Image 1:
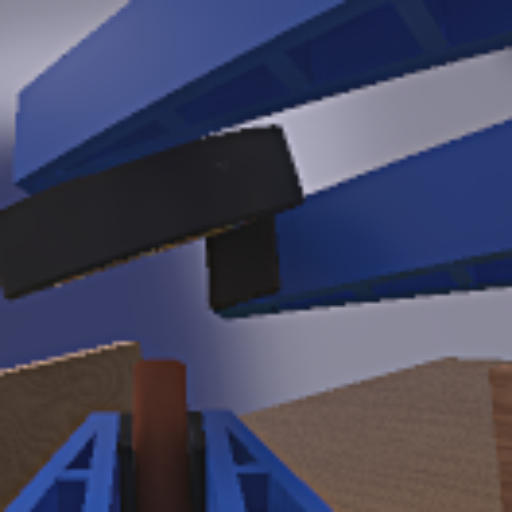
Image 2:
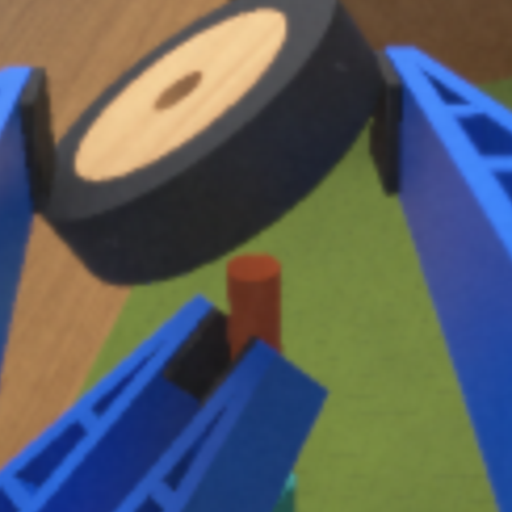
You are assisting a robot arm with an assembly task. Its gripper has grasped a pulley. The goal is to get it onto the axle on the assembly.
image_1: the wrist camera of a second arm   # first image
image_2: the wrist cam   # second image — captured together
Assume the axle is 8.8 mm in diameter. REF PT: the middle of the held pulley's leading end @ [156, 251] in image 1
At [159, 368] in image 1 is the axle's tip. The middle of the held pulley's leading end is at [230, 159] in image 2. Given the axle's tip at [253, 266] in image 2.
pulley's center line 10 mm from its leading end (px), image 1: [137, 196]
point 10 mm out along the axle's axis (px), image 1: [157, 313]
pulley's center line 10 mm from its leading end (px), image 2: [192, 109]
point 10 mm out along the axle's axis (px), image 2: [251, 211]
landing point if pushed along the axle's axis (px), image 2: [235, 274]
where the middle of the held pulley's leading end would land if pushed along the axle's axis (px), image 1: [159, 359]
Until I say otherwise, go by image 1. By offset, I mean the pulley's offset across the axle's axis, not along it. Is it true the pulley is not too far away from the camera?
Yes
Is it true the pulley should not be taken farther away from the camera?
No
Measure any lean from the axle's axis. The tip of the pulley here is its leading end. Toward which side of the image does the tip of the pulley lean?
Right
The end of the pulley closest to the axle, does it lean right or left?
It leans right.
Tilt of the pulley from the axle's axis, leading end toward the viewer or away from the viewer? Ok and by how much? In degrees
away, 28°
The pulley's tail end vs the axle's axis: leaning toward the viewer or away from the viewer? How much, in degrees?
toward, 28°
